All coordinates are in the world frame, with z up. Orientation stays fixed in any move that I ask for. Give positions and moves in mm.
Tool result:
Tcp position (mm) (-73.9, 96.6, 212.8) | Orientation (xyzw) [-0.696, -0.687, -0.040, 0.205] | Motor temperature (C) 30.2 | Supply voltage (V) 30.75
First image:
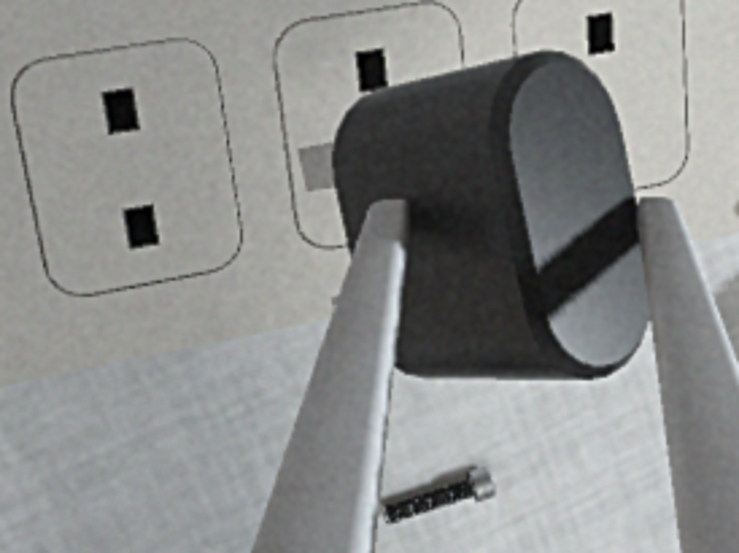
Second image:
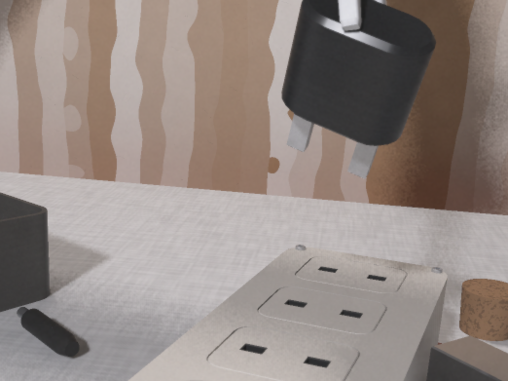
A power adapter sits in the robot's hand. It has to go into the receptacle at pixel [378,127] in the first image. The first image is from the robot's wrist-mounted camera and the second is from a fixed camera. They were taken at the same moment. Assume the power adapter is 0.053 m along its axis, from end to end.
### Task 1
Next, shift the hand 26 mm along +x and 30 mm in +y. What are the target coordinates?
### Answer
(-47.9, 126.6, 212.8)
